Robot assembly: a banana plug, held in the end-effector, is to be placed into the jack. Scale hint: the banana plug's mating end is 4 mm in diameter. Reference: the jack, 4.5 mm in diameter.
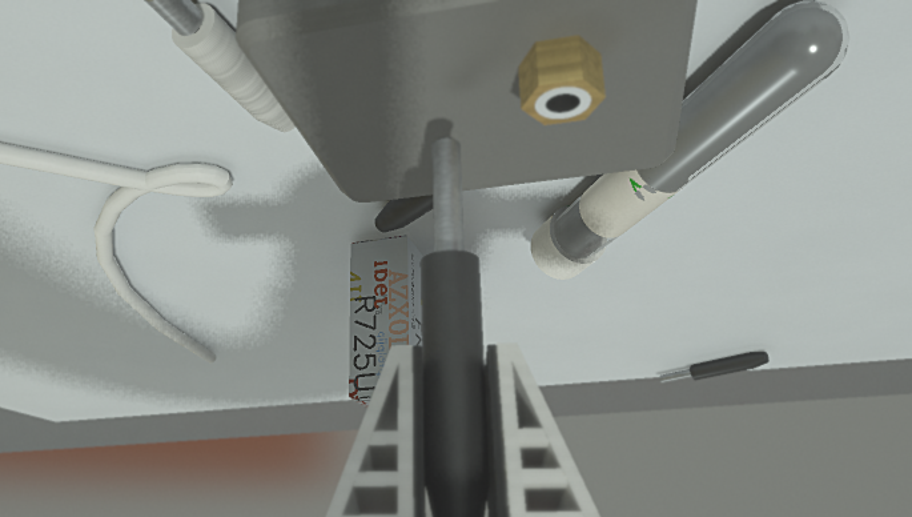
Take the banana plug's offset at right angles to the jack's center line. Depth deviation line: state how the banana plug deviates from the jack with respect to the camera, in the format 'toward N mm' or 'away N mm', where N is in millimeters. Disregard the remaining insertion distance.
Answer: away 6.9 mm
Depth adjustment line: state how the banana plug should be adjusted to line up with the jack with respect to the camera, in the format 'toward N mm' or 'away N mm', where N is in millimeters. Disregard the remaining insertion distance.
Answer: toward 6.9 mm
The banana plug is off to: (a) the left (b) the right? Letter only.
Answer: a
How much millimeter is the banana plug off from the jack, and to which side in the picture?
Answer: 15.8 mm to the left
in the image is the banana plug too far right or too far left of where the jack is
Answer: too far left
